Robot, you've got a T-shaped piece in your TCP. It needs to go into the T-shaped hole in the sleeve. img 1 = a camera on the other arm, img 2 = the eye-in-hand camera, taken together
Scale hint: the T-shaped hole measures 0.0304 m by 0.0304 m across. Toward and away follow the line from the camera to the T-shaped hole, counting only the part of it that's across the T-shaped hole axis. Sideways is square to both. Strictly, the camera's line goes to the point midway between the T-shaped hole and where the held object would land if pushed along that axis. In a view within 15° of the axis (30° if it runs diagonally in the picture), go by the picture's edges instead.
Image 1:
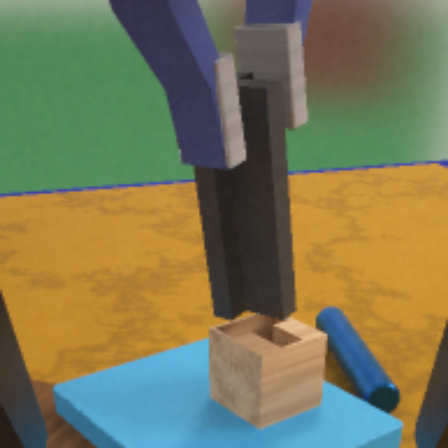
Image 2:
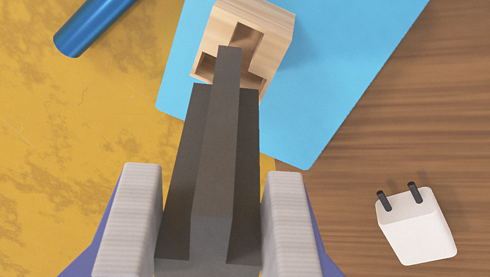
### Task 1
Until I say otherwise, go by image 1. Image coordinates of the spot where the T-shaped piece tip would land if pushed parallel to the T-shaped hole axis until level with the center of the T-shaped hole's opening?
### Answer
(261, 326)

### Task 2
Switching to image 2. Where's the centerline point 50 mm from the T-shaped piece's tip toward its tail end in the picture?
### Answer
(218, 158)

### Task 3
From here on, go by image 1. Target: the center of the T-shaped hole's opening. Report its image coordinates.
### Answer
(267, 331)

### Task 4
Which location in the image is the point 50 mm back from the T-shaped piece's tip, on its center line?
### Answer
(250, 183)

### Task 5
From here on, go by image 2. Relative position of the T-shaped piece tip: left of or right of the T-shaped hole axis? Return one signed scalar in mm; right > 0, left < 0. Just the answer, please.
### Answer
-1.3

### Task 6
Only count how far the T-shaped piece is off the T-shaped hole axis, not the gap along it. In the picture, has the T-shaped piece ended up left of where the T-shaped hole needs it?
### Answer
Yes

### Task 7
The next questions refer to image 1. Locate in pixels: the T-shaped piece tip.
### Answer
(261, 308)

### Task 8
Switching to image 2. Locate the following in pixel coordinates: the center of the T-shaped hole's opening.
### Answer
(237, 59)

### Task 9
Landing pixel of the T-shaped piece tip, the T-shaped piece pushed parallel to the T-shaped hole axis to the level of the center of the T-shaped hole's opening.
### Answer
(230, 68)

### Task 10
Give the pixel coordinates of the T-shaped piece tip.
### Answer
(227, 76)

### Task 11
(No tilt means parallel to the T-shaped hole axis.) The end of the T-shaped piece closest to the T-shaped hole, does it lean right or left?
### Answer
It leans left.

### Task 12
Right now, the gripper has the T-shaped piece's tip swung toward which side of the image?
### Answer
Left

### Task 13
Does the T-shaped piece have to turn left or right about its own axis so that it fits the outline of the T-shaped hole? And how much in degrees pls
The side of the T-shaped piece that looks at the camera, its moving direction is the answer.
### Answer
Right, 14.7°

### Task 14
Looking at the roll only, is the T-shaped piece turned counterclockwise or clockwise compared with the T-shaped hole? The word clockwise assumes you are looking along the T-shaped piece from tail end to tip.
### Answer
Counterclockwise

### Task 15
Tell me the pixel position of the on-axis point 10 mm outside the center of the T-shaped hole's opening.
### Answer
(233, 69)

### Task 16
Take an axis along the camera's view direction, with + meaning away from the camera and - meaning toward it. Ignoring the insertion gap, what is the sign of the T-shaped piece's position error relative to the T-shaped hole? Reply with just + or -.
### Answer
+

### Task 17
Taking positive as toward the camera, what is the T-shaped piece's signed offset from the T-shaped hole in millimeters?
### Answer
-5.4 mm
